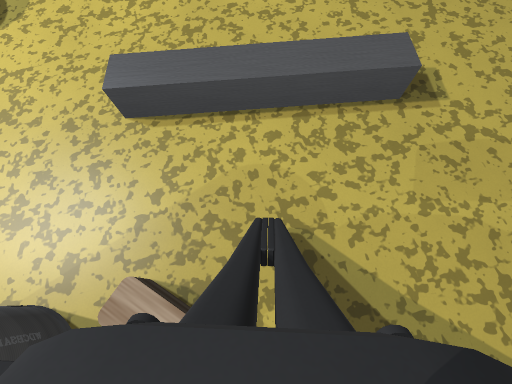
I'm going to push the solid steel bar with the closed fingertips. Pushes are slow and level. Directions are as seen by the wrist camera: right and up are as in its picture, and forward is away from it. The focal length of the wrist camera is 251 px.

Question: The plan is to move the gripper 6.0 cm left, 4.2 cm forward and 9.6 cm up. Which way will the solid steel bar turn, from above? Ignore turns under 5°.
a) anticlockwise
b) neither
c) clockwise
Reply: c

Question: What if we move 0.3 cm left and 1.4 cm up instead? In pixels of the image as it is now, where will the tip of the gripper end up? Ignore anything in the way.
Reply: (262, 192)

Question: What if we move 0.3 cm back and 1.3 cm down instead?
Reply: (268, 255)

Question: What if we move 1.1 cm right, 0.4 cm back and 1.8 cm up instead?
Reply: (294, 182)
